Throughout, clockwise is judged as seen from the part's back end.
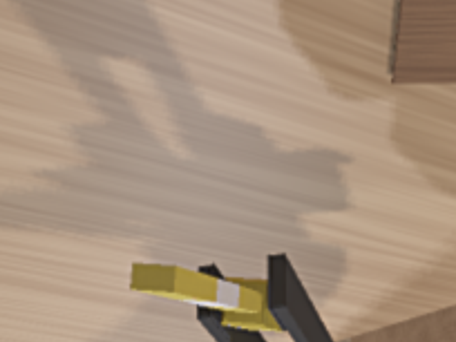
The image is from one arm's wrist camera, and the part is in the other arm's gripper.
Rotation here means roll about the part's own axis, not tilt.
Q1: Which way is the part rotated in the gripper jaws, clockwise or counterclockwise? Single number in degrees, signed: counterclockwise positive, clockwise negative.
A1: 11.8
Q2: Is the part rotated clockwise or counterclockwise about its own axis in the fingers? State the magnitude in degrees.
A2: Counterclockwise, 11.8 degrees
